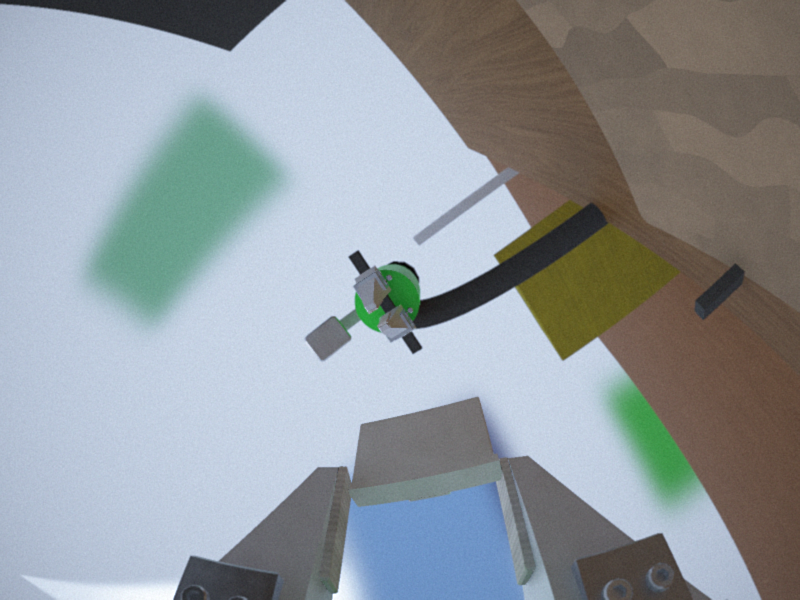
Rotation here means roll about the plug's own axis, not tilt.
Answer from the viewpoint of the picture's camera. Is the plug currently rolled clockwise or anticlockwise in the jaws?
Anticlockwise
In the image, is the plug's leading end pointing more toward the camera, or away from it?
Away
